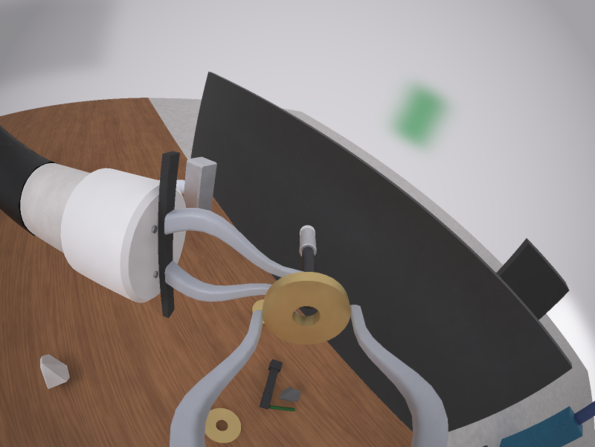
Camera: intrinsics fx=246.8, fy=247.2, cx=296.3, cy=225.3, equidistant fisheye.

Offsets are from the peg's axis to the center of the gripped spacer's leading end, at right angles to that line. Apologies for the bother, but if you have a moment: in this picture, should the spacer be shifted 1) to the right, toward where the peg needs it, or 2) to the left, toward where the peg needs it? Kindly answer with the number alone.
1
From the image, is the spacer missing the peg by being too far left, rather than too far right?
Yes
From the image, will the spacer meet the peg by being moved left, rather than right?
No
